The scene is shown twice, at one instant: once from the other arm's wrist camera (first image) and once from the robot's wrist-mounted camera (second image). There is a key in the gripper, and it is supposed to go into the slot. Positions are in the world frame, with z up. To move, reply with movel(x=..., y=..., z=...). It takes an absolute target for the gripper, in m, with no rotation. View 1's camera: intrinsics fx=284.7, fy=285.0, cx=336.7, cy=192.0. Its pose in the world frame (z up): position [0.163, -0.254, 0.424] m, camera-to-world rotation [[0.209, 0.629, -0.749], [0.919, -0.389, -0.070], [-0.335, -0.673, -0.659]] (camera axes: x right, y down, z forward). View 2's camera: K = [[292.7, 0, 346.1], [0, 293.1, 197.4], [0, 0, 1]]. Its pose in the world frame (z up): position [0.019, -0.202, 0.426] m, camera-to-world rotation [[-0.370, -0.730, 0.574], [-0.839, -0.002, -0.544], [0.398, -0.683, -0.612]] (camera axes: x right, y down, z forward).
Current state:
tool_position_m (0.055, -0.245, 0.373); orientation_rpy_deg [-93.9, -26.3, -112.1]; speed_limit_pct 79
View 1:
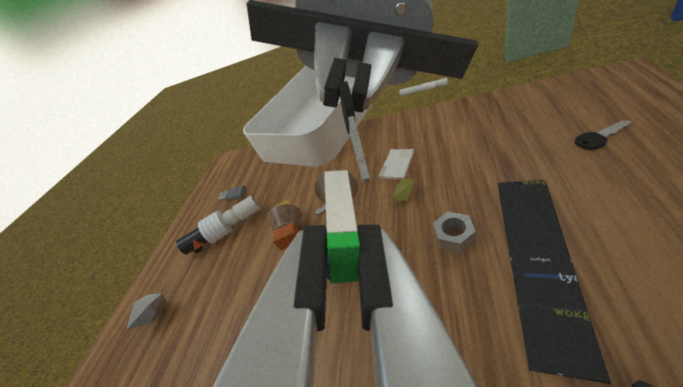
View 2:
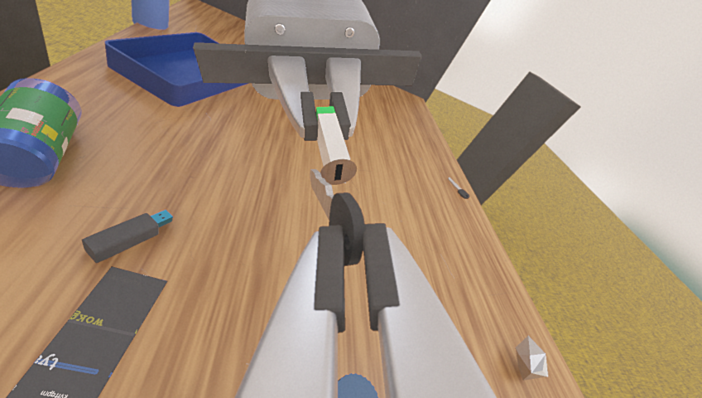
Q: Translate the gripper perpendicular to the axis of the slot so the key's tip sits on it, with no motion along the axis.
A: movel(x=0.054, y=-0.255, z=0.374)

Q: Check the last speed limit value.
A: 79%
